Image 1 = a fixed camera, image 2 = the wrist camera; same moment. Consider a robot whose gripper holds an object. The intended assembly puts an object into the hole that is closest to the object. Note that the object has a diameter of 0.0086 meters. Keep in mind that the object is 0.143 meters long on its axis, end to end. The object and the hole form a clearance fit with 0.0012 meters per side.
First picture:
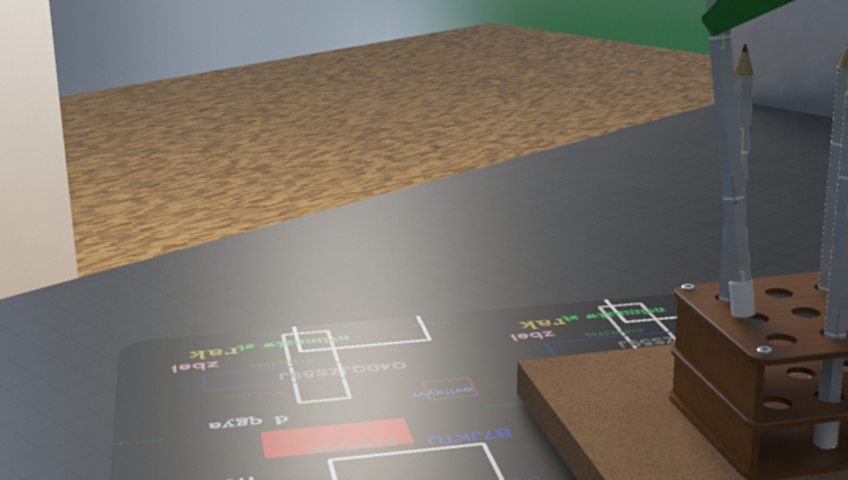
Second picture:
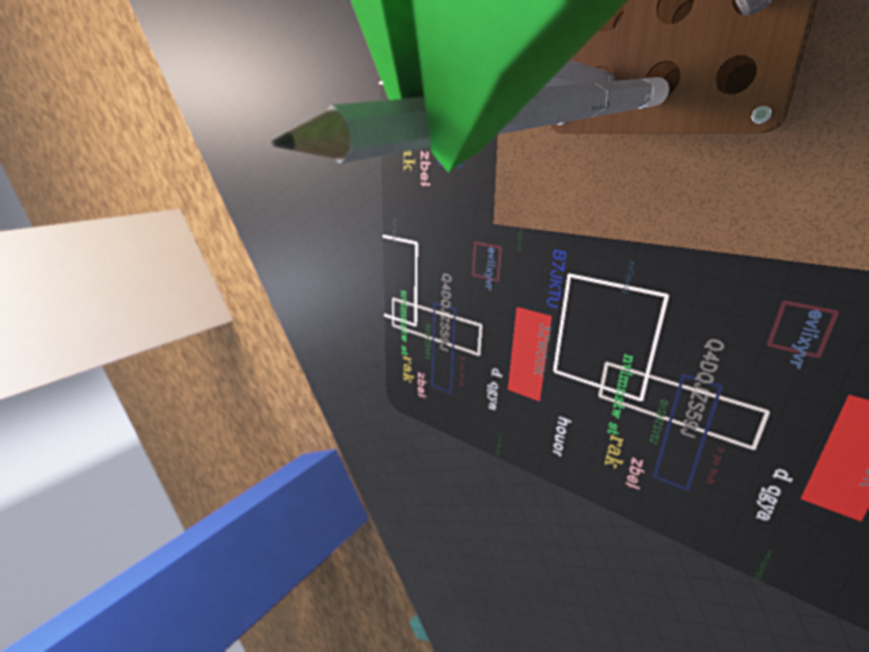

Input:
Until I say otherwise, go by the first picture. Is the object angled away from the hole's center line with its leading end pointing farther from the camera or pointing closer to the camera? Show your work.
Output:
If it were straight, the object would be seen about 69° from end-on
It's seen about 73° from end-on
Its back end leans 73 - 69 = 4° farther from the camera, so its leading end points closer to the camera
So: closer
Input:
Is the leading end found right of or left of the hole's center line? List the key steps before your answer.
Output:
Leading end at (743, 316), hole at (754, 317)
Gap along the axis ≈ 0.7 mm
Pushed straight in, it lands at (743, 317)
Its miss has a component of 10.5 px left
Scale that way ≈ 2.79 px/mm
Offset = 10.5 / 2.79 = 3.8 mm
So: left
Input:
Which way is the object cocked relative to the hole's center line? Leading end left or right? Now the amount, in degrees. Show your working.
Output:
Leading end at (743, 316)
50 mm back along its center line: (732, 184)
If it were straight, that would be at (752, 186)
The difference has a component of 20.3 px left
At about 2.86 px/mm, that's 20.3 / 2.86 = 7.1 mm
Its back end leans asin(7.1 / 50) = 8° that way, so its leading end points right
So: 8 degrees right
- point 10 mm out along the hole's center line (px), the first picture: (756, 292)
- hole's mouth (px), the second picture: (662, 79)
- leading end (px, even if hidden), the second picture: (656, 91)
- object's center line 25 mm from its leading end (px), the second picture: (624, 95)
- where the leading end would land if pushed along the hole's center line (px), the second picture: (656, 91)
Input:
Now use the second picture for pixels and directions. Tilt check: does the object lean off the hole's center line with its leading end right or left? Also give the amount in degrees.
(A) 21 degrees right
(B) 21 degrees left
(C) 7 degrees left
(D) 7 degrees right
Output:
D
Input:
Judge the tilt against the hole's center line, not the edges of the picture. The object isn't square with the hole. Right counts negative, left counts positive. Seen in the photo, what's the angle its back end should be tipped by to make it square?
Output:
-7°
